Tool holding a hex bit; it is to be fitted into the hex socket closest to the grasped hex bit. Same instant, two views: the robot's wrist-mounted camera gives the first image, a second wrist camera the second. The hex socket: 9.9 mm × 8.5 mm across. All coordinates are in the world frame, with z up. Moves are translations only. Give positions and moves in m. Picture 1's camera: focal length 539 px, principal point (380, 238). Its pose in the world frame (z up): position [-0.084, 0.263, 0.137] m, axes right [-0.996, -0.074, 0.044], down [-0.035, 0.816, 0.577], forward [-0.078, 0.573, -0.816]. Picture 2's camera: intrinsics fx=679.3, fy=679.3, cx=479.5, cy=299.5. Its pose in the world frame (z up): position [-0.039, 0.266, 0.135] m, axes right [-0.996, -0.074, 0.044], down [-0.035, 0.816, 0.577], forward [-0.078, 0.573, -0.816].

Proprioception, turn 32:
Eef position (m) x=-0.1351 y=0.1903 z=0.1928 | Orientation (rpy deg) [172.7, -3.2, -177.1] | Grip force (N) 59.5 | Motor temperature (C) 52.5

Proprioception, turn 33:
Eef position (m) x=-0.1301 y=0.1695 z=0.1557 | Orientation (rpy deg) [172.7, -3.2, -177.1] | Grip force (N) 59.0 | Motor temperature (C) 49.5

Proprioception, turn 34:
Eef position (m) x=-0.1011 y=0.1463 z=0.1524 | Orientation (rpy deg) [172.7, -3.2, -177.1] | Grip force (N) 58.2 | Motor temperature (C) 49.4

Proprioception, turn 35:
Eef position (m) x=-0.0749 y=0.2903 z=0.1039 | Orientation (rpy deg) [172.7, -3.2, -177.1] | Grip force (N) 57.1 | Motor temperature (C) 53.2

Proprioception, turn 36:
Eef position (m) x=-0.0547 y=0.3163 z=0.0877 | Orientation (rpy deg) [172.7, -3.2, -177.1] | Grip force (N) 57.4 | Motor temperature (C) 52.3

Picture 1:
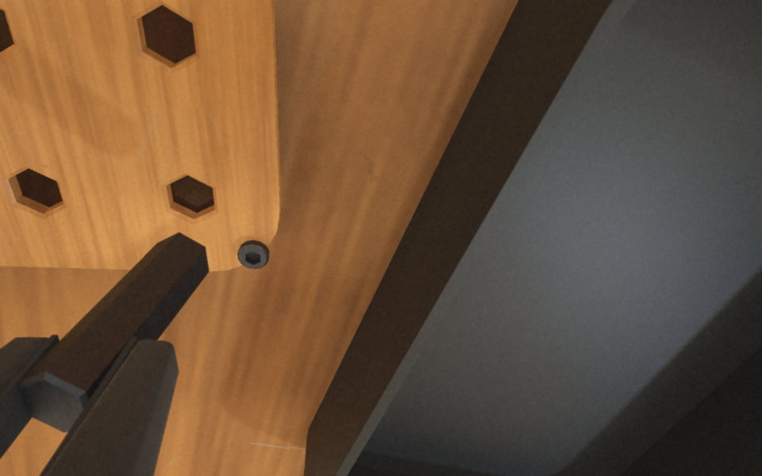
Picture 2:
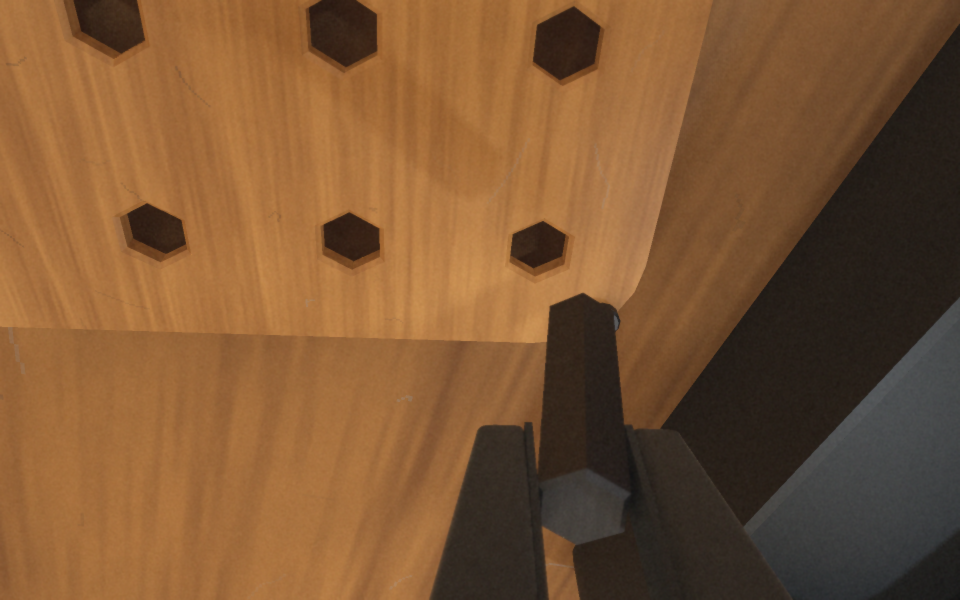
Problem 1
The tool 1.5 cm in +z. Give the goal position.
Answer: x=-0.0547 y=0.3163 z=0.1027
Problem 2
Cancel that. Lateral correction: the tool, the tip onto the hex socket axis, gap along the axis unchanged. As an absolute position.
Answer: x=-0.0514 y=0.3162 z=0.0877
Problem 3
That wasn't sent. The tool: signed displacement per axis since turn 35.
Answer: x=0.0202 y=0.0260 z=-0.0162
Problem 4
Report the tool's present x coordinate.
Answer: -0.0547 m
